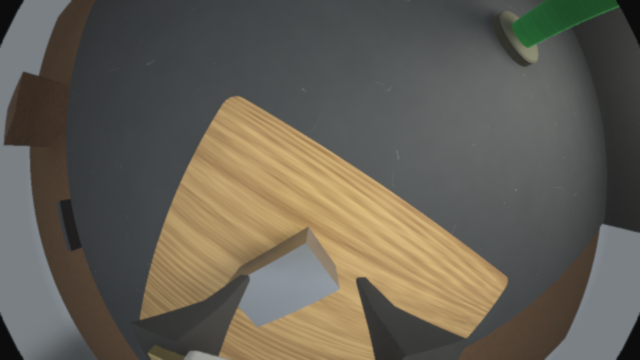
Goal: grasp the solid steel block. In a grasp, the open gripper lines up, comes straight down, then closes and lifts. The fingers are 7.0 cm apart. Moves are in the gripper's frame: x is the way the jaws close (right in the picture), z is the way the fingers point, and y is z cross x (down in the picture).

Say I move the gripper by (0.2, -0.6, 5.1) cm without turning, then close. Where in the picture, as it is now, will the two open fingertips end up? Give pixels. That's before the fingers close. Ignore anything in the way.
(268, 244) and (349, 245)

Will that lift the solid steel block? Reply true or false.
false

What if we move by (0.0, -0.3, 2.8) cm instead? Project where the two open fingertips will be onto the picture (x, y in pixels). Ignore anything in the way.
(259, 257) and (350, 258)

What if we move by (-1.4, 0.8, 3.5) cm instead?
(246, 265) and (331, 268)

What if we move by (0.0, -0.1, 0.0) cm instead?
(249, 276) and (356, 278)

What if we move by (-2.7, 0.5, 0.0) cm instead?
(214, 279) and (314, 287)

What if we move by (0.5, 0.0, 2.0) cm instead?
(263, 266) and (358, 266)

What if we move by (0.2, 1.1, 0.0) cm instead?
(253, 291) and (357, 293)

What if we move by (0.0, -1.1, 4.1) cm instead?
(262, 242) and (348, 243)
